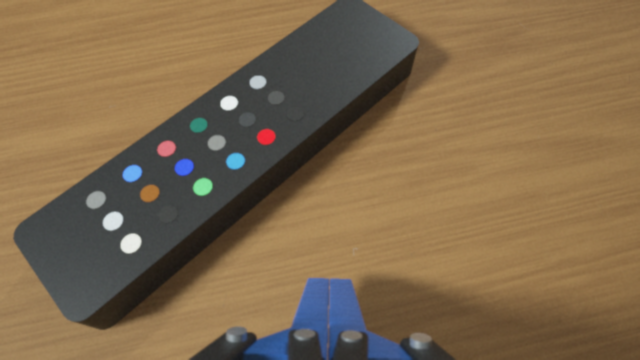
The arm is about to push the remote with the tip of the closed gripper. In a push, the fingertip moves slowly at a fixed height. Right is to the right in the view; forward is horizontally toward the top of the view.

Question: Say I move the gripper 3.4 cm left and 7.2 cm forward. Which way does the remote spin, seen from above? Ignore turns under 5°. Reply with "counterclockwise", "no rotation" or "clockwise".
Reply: no rotation

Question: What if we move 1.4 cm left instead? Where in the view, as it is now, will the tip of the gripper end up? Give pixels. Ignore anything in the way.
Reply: [288, 309]

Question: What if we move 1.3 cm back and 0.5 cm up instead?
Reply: [329, 350]
